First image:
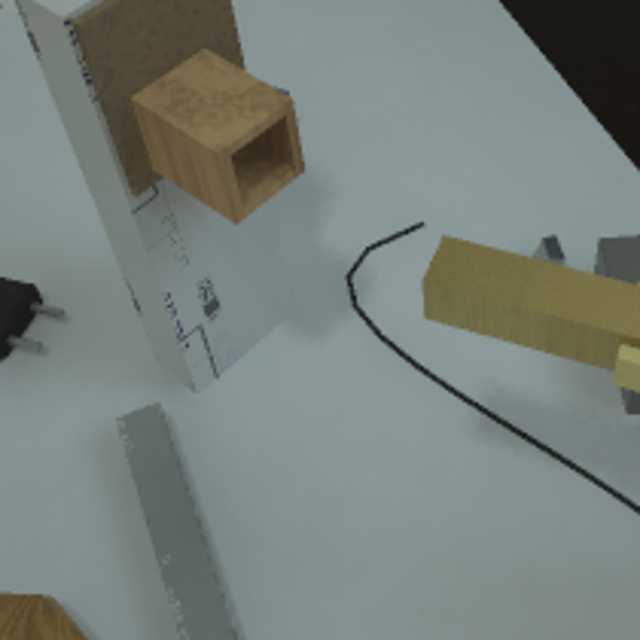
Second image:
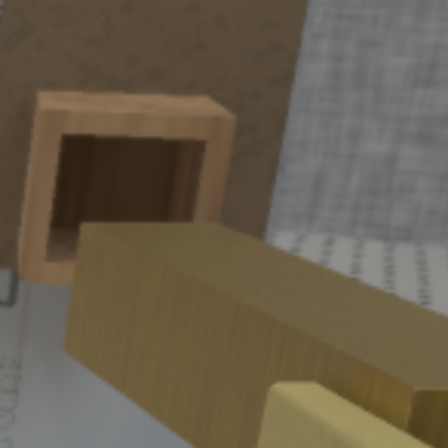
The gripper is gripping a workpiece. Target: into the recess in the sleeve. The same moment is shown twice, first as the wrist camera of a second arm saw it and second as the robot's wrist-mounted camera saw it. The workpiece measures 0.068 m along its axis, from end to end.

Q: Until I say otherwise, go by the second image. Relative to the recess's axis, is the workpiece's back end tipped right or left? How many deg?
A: Right, 20.3°
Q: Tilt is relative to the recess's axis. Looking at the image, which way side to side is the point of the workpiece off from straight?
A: Left
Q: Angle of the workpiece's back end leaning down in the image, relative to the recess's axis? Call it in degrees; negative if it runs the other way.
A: 1.4
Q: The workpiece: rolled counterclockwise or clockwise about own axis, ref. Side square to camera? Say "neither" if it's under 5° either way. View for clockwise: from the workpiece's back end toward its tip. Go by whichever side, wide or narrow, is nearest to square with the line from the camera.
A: Counterclockwise
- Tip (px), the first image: (433, 276)
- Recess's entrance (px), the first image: (264, 162)
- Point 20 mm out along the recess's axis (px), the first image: (309, 190)
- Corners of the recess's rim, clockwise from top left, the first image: (230, 155), (285, 115), (295, 168), (243, 209)
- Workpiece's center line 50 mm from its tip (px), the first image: (605, 323)
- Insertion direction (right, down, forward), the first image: [-0.76, -0.47, 0.45]
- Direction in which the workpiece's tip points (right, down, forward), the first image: [-0.94, -0.25, 0.24]
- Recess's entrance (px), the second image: (123, 202)
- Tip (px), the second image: (137, 286)
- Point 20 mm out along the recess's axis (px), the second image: (131, 221)
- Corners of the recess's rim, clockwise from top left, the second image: (61, 133), (206, 139), (184, 272), (44, 261)
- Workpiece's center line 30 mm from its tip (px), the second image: (258, 353)
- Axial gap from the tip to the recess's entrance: 72.0 mm
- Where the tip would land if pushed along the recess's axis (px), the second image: (106, 202)
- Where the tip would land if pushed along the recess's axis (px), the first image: (258, 167)
